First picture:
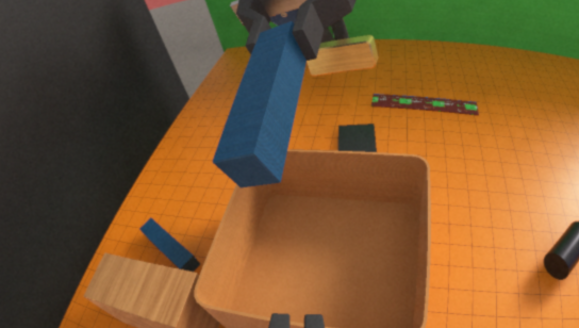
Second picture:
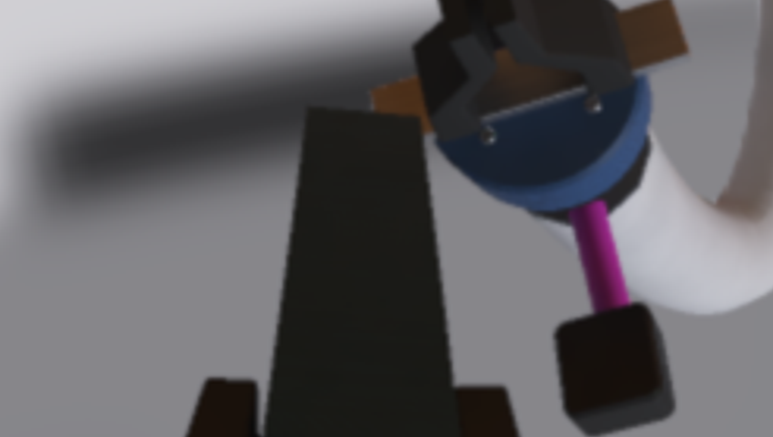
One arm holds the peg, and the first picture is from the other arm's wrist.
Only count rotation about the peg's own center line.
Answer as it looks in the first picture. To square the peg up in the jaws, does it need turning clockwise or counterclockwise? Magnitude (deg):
clockwise, 4°
